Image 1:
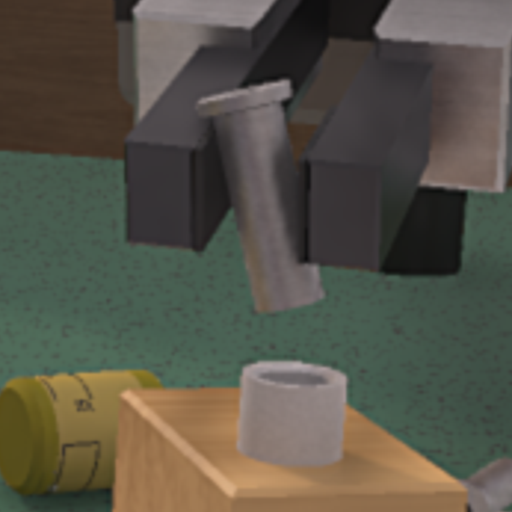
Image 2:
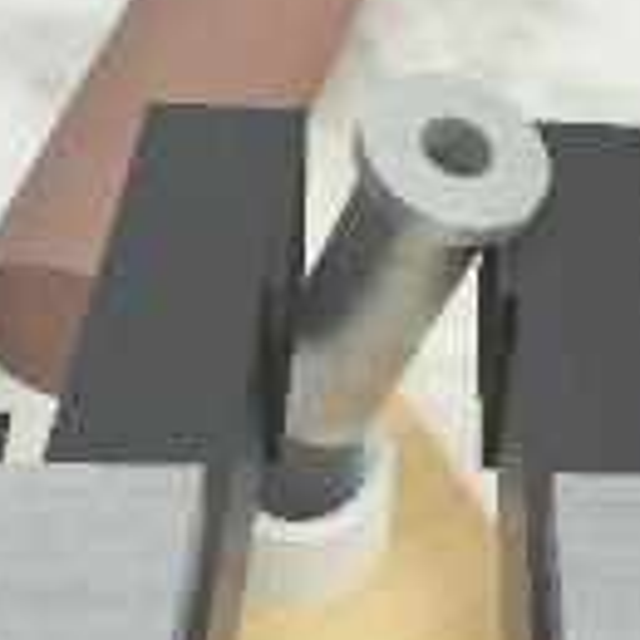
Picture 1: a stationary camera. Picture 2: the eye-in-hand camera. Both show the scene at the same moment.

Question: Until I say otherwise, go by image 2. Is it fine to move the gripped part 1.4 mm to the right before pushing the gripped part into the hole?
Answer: No. That move goes the wrong way. Swing the gripped part's rear end 17° to the left, pivoting on its tip. Shift the gripped part 1.4 mm to the left. Then push it straight in.
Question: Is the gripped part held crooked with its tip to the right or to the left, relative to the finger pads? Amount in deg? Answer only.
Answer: Left, 17°
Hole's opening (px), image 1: (294, 374)
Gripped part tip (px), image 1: (289, 303)
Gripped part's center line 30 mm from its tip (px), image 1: (242, 91)
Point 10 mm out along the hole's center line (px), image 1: (299, 304)
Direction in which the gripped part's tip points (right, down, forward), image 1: [0.22, 0.97, 0.07]
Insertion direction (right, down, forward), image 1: [-0.05, 0.99, 0.16]
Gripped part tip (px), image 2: (321, 389)
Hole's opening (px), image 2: (303, 459)
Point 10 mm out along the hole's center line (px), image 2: (302, 391)
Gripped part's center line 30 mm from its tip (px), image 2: (457, 147)
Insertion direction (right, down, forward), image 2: [-0.13, 0.70, 0.70]
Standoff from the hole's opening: 10.0 mm
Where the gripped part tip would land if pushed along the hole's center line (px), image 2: (320, 457)
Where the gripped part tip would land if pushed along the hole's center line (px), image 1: (284, 373)
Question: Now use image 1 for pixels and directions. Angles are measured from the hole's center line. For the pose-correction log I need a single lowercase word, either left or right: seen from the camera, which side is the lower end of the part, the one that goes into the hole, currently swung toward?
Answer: right
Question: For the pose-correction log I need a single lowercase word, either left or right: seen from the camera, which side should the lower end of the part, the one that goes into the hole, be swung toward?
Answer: left
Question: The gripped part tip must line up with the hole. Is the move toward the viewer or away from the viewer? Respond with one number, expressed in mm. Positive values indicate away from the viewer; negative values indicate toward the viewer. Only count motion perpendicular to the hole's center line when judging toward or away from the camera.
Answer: -0.1
